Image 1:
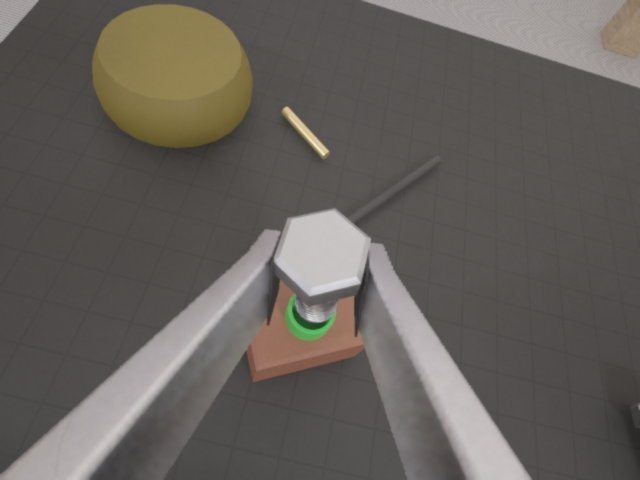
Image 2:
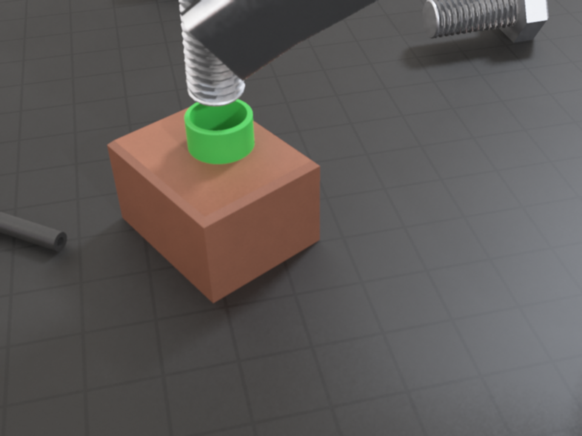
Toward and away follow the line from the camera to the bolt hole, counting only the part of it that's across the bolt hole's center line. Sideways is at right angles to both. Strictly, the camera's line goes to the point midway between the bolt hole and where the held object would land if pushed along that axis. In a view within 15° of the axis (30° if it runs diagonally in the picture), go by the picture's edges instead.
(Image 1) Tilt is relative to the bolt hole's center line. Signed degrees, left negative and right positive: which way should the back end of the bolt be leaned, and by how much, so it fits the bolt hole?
+7.1°
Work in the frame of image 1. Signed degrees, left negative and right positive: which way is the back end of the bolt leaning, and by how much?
-7.1°
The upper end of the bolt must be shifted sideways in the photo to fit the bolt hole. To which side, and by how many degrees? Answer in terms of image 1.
Right, 7.1°
